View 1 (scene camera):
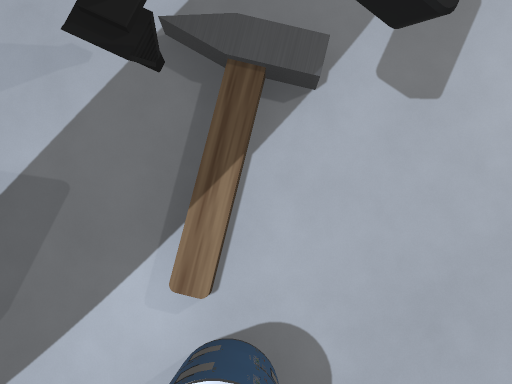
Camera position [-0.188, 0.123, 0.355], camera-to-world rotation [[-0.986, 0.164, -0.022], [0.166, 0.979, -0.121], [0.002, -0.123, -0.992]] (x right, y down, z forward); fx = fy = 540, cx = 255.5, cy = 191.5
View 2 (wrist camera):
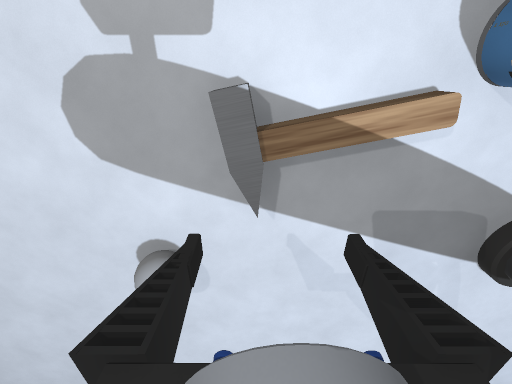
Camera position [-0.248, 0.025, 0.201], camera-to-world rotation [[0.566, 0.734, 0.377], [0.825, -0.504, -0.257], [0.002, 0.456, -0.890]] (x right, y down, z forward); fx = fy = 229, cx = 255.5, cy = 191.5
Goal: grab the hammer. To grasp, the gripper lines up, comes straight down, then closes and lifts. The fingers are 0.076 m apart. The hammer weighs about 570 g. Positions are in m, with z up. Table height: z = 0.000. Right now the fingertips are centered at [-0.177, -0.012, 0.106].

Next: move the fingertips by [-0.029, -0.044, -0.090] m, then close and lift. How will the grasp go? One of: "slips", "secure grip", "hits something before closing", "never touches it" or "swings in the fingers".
hits something before closing

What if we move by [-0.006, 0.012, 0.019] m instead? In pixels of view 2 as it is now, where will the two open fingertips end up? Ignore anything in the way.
[206, 251] and [380, 252]

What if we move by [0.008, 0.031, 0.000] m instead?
[259, 228] and [408, 228]
